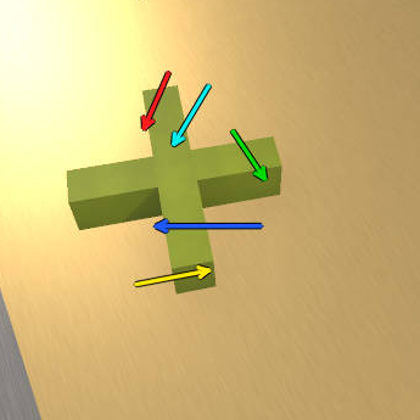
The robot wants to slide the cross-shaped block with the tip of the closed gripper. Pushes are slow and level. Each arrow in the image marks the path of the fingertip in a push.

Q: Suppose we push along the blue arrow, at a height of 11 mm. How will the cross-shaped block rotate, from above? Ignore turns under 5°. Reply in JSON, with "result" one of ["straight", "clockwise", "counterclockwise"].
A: {"result": "clockwise"}
